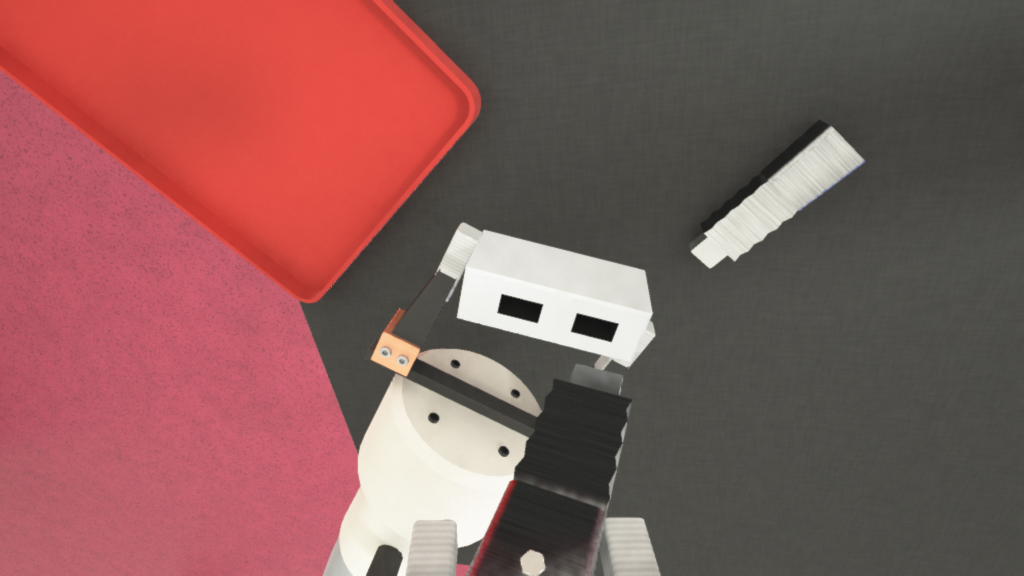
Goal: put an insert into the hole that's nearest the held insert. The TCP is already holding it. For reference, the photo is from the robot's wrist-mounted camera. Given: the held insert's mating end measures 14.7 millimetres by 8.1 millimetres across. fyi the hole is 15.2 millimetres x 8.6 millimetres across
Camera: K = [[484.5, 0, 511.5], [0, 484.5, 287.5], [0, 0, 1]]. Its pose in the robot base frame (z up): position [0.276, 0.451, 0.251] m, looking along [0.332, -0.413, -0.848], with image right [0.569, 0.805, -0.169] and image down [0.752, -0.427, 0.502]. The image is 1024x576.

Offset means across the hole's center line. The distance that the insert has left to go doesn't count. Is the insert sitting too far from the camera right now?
Yes
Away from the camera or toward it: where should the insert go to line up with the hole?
Toward it
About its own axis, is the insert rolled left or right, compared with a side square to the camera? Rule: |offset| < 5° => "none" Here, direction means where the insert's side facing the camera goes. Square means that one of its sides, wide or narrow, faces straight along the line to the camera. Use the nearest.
left
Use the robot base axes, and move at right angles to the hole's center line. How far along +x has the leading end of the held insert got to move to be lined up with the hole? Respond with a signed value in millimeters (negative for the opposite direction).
-2
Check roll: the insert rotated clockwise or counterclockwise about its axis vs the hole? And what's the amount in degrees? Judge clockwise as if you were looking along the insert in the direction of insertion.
10.1° counterclockwise
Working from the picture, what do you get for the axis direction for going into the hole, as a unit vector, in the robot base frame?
[-0.02, -0.01, -1.00]
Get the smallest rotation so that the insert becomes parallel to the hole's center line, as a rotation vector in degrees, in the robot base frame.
[-11, 5, 0]
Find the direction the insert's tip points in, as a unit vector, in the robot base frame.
[0.08, 0.18, -0.98]
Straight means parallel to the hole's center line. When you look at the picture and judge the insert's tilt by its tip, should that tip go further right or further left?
The tip should go further left.
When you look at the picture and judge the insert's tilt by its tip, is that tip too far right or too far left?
The tip is too far right.
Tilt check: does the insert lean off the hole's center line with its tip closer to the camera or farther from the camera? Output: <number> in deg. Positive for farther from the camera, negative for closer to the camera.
-1.0
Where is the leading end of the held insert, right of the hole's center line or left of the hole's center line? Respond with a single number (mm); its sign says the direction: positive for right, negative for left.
1
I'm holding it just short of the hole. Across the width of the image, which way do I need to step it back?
To the left.
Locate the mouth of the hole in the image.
[594, 327]
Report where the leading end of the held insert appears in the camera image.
[598, 378]
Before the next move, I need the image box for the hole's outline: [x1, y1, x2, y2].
[570, 312, 619, 342]
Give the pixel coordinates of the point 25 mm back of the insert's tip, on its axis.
[578, 439]
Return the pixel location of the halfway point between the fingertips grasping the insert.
[529, 532]
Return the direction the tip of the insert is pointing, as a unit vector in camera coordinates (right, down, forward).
[0.35, -0.51, 0.79]
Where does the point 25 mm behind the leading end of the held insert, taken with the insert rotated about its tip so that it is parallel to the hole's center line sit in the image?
[598, 441]
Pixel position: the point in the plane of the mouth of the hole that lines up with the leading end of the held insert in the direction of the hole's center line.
[597, 331]
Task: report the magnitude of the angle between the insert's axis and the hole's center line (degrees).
12.2
